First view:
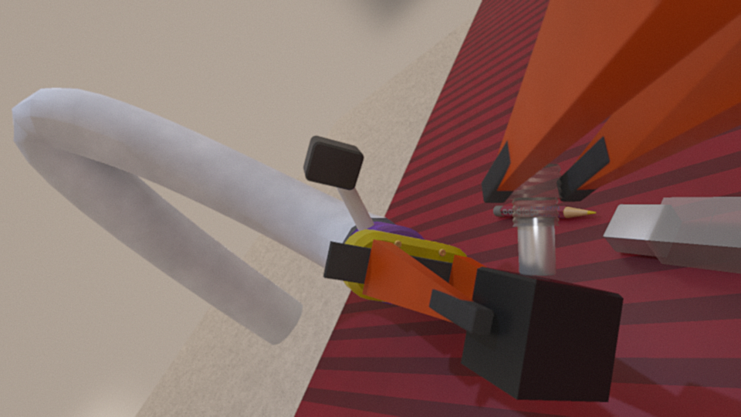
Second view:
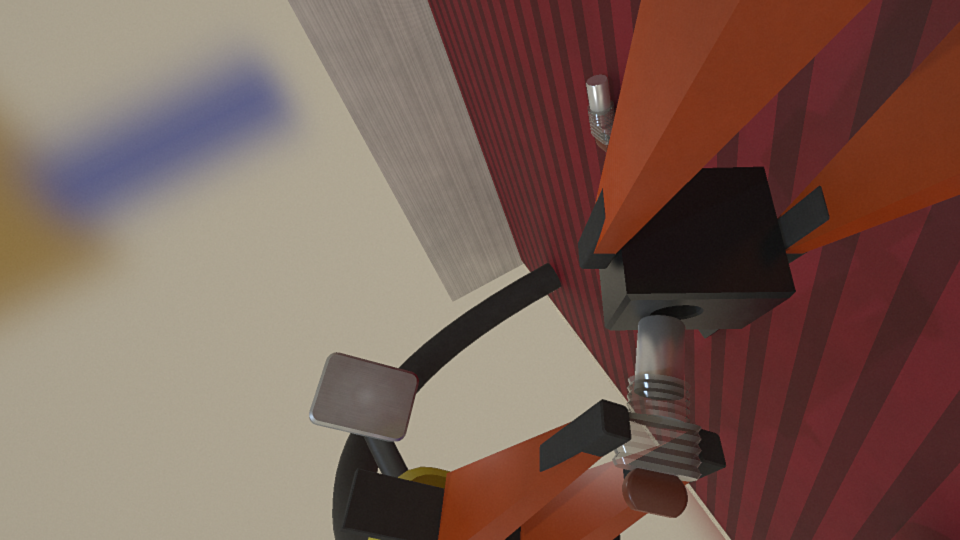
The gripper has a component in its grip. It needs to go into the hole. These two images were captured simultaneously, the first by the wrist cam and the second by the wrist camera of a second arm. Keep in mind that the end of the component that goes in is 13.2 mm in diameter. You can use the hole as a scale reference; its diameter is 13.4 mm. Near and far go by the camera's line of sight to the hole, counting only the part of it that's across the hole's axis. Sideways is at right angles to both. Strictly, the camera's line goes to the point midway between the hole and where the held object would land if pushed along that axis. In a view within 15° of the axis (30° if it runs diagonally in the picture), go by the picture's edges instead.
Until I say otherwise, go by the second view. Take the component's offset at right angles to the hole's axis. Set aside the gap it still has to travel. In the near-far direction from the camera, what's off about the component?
It's too far from the camera.
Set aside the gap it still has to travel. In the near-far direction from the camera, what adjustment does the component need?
Move it nearer the camera.
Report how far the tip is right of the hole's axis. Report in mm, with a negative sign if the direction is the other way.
-4
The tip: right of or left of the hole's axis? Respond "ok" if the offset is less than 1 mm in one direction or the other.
left
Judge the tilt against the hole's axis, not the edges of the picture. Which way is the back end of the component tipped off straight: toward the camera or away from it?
The back end is tipped toward the camera.
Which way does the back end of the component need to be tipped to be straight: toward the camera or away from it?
The back end needs to be tipped away from the camera.
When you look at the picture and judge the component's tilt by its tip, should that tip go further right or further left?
The tip should go further left.
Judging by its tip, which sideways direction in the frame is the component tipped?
Right
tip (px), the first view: [537, 273]
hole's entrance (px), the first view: [532, 276]
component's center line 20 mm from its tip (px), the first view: [535, 222]
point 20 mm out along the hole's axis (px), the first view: [540, 227]
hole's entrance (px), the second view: [676, 313]
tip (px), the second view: [661, 323]
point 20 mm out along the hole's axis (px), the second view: [687, 382]
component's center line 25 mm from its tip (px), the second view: [657, 407]
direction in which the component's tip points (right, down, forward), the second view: [0.20, -0.88, 0.43]
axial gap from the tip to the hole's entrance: 2 mm
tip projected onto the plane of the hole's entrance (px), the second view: [660, 318]
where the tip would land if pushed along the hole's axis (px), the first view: [536, 277]
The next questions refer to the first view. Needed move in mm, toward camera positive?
-6 mm
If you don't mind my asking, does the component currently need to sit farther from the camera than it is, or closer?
farther
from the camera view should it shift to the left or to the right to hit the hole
to the left
